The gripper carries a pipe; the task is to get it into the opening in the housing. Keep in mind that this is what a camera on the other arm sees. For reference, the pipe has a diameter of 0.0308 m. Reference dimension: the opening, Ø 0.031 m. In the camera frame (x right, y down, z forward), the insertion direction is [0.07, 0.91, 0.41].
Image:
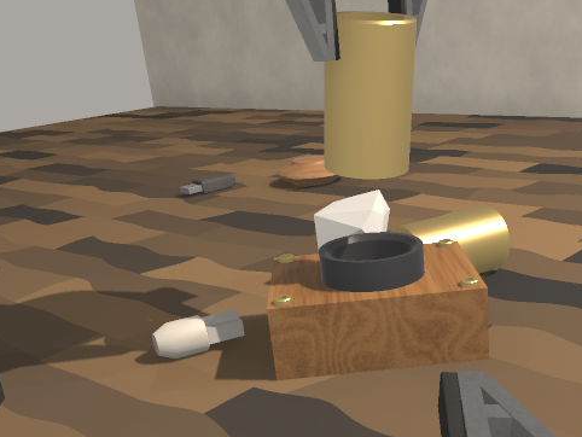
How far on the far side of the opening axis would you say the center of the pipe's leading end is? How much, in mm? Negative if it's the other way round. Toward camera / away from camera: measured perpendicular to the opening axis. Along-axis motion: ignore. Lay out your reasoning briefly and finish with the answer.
Tip at [366, 166], opening at [370, 246]
Gap along the axis ≈ 29.0 mm
Pushed straight in, it lands at [372, 244]
Its miss has a component of 2.1 px away from the camera
Scale that way ≈ 0.73 px/mm
Offset = 2.1 / 0.73 = 2.9 mm
=> +2.9
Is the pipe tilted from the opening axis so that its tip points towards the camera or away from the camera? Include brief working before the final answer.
If it were straight, the pipe would be seen about 80° from end-on
It's seen about 75° from end-on
Its tail end leans 80 - 75 = 5° towards the camera, so its tip points away from the camera
=> Away
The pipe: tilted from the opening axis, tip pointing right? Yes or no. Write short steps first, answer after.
Tip at [366, 166]
50 mm back along its center line: [370, 17]
If it were straight, that would be at [354, 17]
The difference has a component of 15.7 px right
At about 2.99 px/mm, that's 15.7 / 2.99 = 5.3 mm
Its tail end leans asin(5.3 / 50) = 6° that way, so its tip points left
=> No
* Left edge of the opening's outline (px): [329, 249]
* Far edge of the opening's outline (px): [370, 235]
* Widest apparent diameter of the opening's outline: 82 px
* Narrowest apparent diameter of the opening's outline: 23 px
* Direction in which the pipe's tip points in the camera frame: [-0.04, 0.87, 0.49]
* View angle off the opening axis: 74°
